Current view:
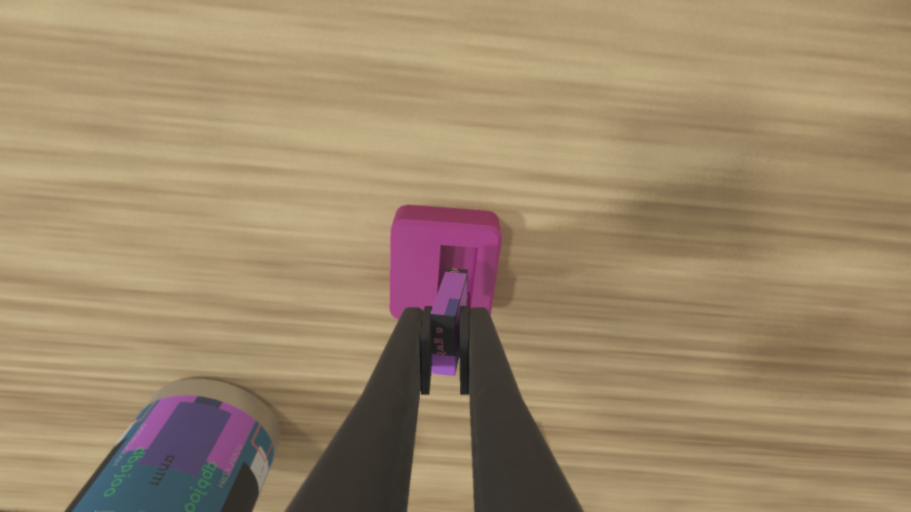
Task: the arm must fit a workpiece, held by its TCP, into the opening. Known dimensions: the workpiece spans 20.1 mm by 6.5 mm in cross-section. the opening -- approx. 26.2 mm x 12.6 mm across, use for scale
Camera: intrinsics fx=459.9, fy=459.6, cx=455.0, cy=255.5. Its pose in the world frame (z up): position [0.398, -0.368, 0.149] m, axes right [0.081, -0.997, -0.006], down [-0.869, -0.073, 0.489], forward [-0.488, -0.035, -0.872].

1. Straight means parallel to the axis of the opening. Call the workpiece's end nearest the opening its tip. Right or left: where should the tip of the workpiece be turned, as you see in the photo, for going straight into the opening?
left
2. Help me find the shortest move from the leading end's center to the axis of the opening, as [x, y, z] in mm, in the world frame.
[-3.9, 0.1, 0.0]
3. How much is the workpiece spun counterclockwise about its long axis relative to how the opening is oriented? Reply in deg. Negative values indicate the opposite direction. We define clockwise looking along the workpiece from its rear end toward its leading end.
5
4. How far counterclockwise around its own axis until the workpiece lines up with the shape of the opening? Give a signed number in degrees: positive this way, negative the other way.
-5
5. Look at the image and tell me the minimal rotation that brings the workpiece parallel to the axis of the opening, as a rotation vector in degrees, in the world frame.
[9, -1, 0]
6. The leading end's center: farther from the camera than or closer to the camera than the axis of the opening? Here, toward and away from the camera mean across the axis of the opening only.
closer
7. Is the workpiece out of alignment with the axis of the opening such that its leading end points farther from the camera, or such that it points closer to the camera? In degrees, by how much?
farther, 2 degrees
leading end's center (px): (457, 296)
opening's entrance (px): (456, 279)
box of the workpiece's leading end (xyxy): [447, 267, 468, 323]
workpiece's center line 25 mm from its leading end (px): (443, 346)
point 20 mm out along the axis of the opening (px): (455, 313)
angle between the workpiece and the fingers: 13 degrees
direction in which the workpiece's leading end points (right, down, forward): [0.16, -0.46, 0.88]
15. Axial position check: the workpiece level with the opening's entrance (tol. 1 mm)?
no
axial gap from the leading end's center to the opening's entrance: 16.0 mm
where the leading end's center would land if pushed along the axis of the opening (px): (457, 270)
